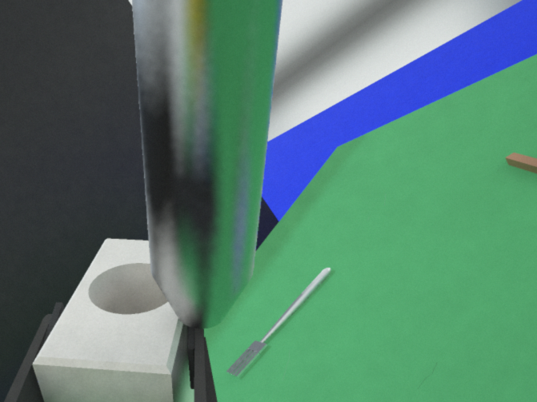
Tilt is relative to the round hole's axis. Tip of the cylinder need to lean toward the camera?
Yes
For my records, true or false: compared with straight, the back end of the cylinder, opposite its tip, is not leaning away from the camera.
True
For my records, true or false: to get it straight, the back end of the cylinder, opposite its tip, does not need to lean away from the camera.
False
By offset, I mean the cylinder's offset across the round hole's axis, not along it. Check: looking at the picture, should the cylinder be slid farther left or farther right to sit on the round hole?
Farther left
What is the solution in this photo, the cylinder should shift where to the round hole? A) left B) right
A
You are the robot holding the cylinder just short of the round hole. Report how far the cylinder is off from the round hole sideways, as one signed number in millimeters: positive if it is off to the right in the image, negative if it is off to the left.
+18.5 mm
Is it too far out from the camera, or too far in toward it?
Too far in toward the camera, 14.9 mm.
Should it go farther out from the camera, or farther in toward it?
Farther out from the camera, 14.9 mm.
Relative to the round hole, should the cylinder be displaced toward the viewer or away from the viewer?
Away from the viewer
